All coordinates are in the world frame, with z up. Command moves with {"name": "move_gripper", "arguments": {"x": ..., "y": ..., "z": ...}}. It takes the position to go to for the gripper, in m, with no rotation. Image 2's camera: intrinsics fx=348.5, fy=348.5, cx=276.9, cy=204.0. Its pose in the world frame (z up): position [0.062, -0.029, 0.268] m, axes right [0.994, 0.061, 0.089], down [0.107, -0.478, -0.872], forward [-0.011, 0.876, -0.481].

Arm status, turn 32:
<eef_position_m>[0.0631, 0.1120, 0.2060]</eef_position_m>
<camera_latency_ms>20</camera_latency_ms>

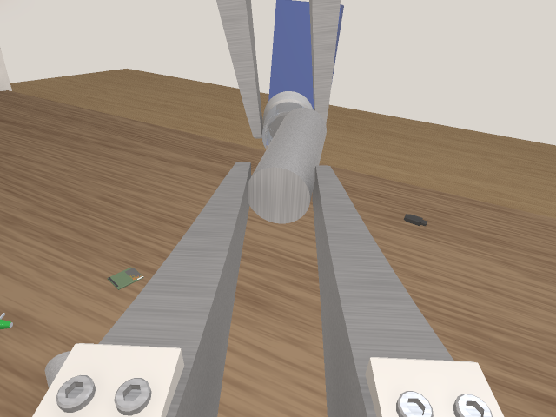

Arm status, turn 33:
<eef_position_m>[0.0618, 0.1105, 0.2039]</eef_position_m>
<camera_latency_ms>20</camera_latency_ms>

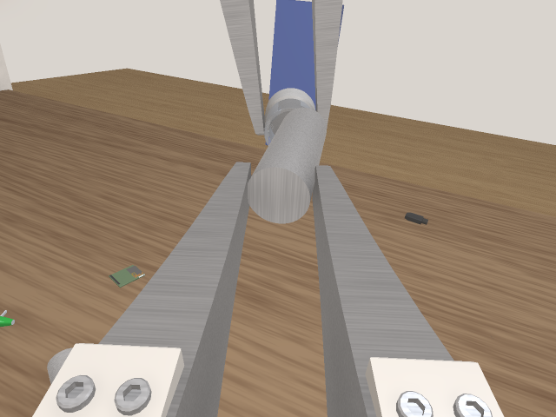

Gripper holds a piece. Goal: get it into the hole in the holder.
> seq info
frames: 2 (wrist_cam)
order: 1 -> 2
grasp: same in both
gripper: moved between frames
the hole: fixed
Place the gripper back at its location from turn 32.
{"name": "move_gripper", "arguments": {"x": 0.0631, "y": 0.1120, "z": 0.2060}}
